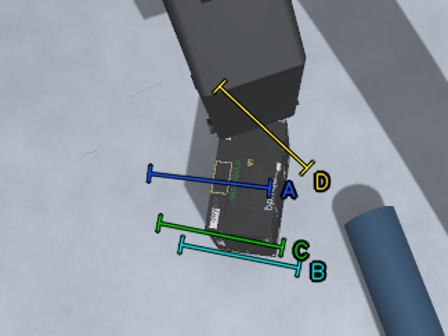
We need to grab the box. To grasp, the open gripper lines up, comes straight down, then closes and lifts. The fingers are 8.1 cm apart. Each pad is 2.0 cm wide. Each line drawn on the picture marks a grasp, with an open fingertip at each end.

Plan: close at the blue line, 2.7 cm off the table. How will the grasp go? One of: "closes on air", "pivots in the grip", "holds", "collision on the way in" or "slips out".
collision on the way in
